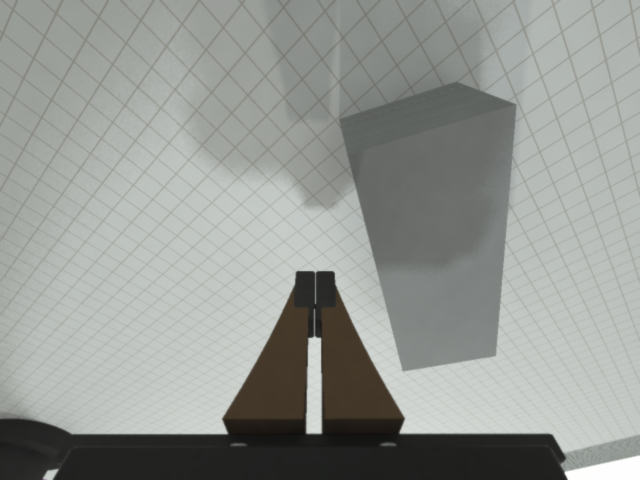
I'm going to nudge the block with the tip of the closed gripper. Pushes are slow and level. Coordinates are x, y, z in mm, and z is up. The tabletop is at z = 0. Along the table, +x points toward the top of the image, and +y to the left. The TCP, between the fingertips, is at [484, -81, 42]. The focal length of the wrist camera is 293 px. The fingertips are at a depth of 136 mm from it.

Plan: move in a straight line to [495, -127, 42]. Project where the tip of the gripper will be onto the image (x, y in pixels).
[419, 261]

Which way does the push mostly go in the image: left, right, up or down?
right

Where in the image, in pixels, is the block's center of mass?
[425, 249]

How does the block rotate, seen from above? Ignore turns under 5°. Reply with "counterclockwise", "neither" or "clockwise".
clockwise

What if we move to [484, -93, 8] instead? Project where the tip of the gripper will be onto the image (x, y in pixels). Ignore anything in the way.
[337, 237]

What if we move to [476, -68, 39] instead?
[288, 288]
